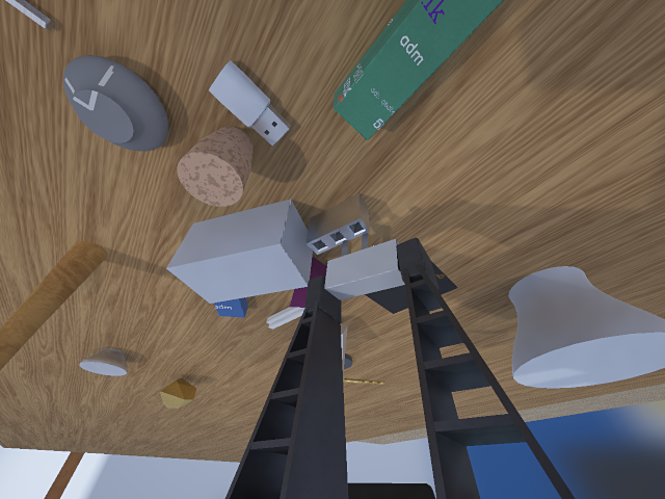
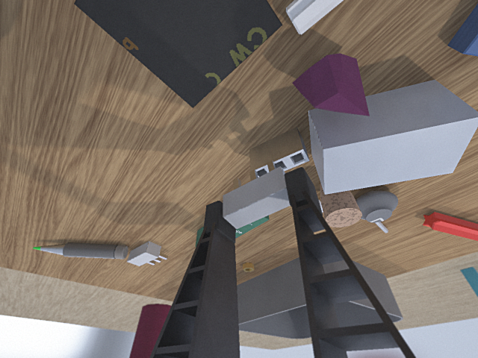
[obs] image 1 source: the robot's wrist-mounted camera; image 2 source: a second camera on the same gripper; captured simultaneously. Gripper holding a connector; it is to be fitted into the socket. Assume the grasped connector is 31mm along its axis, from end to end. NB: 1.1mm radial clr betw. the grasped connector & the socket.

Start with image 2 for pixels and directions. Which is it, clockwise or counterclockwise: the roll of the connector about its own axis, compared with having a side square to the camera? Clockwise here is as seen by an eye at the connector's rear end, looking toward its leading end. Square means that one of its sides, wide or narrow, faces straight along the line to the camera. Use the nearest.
counterclockwise
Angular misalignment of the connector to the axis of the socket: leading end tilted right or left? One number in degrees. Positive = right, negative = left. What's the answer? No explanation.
-5
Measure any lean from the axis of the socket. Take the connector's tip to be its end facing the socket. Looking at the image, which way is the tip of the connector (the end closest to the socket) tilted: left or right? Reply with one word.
left
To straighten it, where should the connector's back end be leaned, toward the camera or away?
It should be leaned away from the camera.
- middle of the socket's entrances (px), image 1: (337, 237)
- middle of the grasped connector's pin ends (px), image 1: (366, 235)
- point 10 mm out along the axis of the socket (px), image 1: (336, 251)
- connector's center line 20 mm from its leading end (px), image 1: (365, 267)
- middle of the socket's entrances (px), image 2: (279, 166)
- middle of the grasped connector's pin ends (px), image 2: (253, 172)
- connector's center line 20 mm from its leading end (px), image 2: (257, 195)
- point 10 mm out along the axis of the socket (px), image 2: (281, 178)
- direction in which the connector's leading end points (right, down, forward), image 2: [-0.06, -0.66, 0.75]
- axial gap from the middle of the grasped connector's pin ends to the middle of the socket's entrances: 1.7 mm
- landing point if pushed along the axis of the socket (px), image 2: (253, 170)
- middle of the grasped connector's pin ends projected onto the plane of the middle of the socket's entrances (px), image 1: (366, 233)
